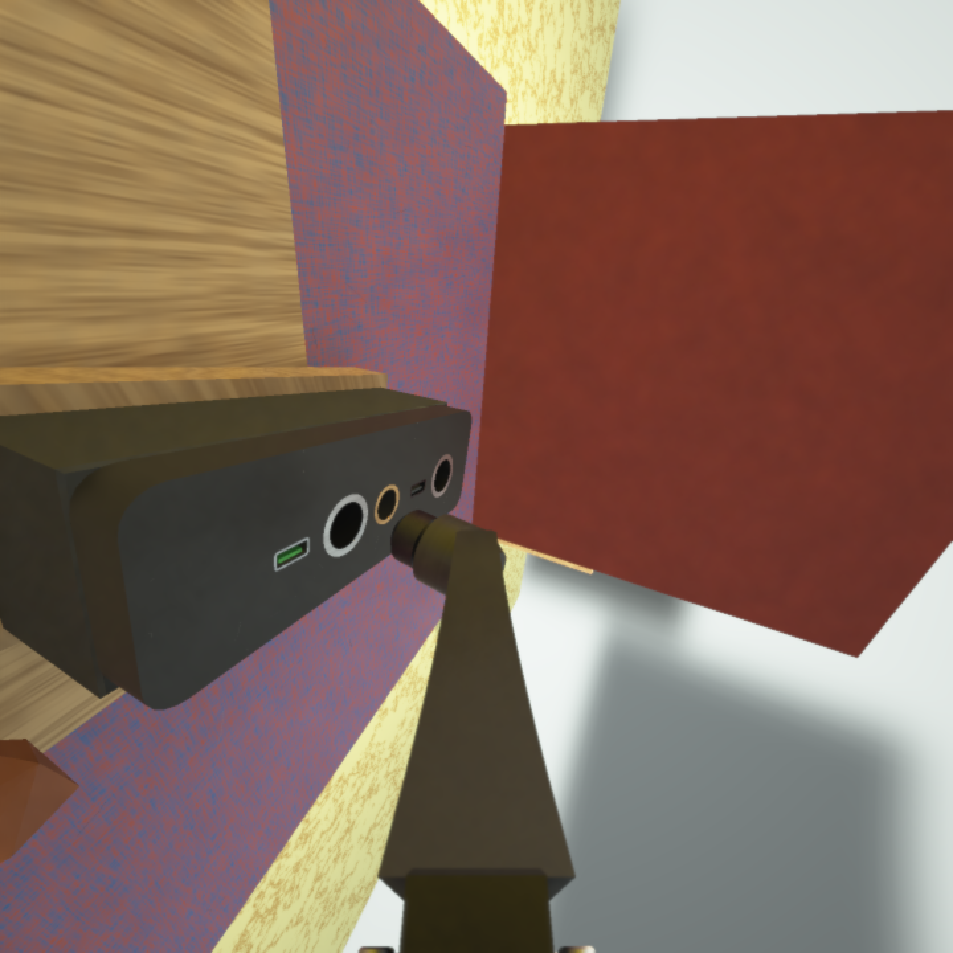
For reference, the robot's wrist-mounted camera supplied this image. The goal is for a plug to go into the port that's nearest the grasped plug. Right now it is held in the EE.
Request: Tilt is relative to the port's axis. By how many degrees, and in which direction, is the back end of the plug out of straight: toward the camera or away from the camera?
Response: 5°, toward the camera
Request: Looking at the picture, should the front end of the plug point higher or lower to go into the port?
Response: lower
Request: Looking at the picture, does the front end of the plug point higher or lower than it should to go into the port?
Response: higher
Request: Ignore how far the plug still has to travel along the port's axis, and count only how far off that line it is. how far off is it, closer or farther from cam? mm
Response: closer, 7 mm
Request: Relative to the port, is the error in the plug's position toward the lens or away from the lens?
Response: Toward the lens
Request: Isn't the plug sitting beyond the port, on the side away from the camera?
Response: No
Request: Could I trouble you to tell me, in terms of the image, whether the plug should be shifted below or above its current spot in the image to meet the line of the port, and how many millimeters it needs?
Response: Below, 5 mm
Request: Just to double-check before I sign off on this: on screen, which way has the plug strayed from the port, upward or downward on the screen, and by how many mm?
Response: Upward, 5 mm
